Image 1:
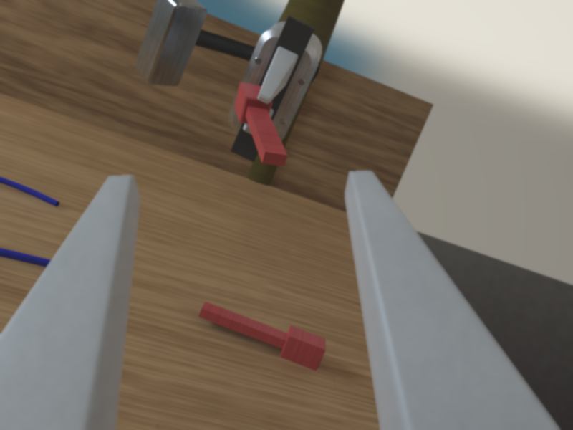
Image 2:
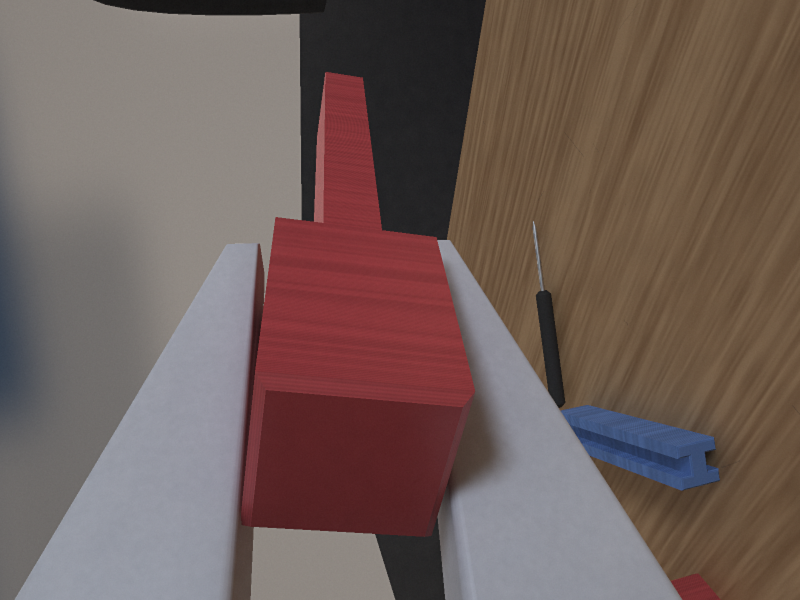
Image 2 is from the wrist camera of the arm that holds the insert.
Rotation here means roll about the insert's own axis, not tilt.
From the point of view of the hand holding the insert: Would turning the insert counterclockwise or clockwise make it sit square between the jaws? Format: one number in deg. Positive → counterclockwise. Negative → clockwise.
9
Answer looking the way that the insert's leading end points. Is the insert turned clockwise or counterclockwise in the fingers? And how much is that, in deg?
9° clockwise
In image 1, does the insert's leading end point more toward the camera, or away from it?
Toward
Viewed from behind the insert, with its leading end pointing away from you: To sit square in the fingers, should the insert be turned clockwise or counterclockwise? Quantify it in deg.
9° counterclockwise
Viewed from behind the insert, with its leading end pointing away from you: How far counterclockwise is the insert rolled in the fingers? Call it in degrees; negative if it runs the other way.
-9
